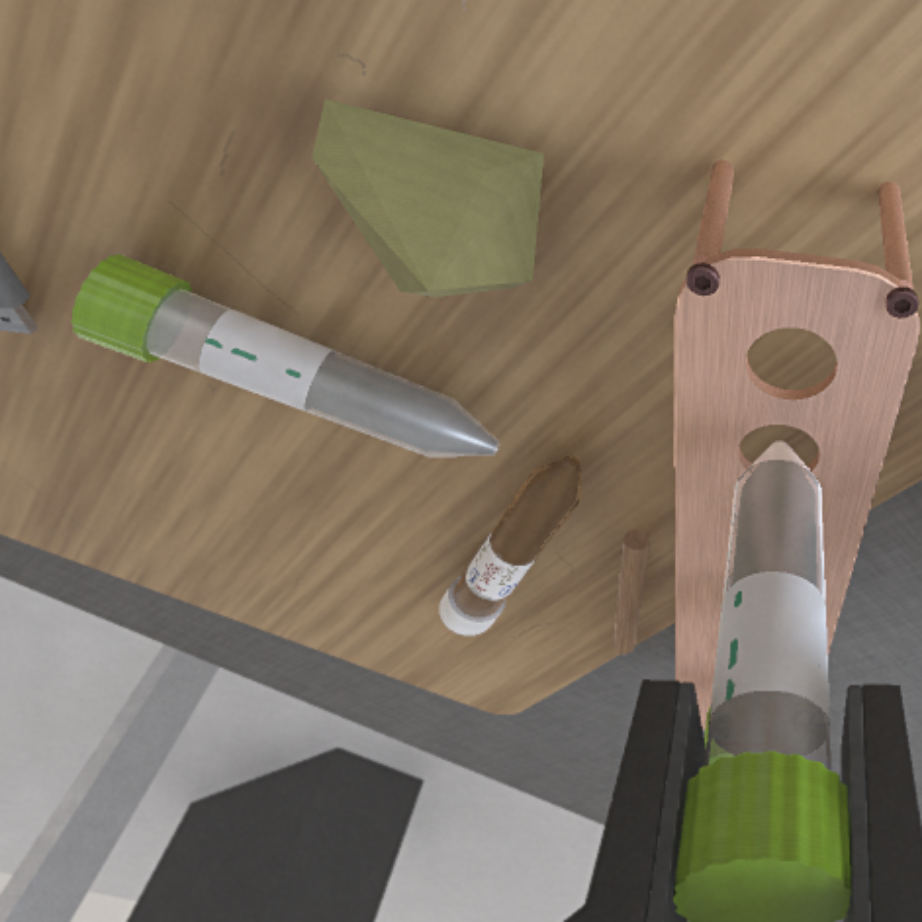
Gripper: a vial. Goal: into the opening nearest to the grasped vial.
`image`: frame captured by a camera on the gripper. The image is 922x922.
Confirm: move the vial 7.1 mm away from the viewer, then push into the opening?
Not yet. Tilt the vial's rear end 10° away from the viewer, pivoting on its leading end. Then make that move, and slide it straight in.
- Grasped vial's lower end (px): [779, 449]
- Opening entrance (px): [778, 454]
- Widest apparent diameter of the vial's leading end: 20 px
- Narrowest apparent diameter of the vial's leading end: 16 px
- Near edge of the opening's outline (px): [780, 424]
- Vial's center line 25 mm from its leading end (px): [777, 522]
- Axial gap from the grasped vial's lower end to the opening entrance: 5.3 mm
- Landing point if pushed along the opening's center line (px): [780, 432]
